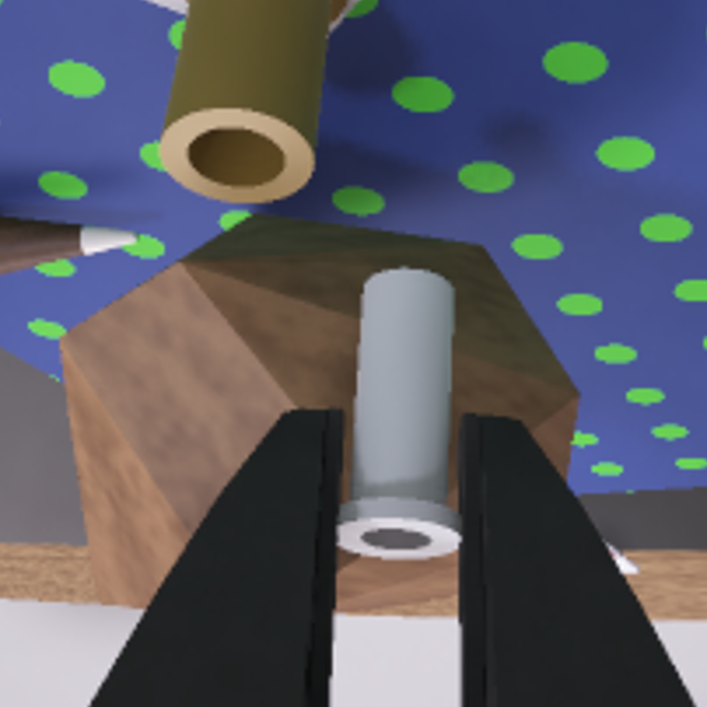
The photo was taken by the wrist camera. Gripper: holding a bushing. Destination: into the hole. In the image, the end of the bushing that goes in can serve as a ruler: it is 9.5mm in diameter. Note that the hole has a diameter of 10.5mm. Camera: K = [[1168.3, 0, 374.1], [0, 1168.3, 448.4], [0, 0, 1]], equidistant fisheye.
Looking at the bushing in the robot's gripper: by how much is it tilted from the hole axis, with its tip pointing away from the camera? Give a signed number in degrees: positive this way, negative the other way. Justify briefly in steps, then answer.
If it were straight, the bushing would be seen about 59° from end-on
It's seen about 60° from end-on
Its back end leans 60 - 59 = 1° away from the camera, so its tip points towards the camera
=> -1
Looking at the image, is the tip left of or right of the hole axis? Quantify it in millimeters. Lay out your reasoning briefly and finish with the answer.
Tip at (408, 291), hole at (236, 158)
Gap along the axis ≈ 11.1 mm
Pushed straight in, it lands at (412, 206)
Its miss has a component of 180.5 px right
Scale that way ≈ 9.26 px/mm
Offset = 180.5 / 9.26 = 19.5 mm
=> right, 19.5 mm
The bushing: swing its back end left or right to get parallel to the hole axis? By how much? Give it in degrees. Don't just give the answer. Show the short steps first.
Tip at (408, 291)
20 mm back along its center line: (399, 468)
If it were straight, that would be at (399, 466)
The difference has a component of 0.7 px right
At about 10.13 px/mm, that's 0.7 / 10.13 = 0.1 mm
Its back end leans asin(0.1 / 20) = 0° that way
=> 0°
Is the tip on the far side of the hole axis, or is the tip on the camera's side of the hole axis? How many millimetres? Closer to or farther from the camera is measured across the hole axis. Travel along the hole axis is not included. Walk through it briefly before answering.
Tip at (408, 291), hole at (236, 158)
Gap along the axis ≈ 11.1 mm
Pushed straight in, it lands at (412, 206)
Its miss has a component of 31.5 px away from the camera
Scale that way ≈ 5.45 px/mm
Offset = 31.5 / 5.45 = 5.8 mm
=> far side, 5.8 mm
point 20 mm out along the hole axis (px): (212, 321)
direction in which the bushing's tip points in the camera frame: [0.05, -0.93, 0.37]
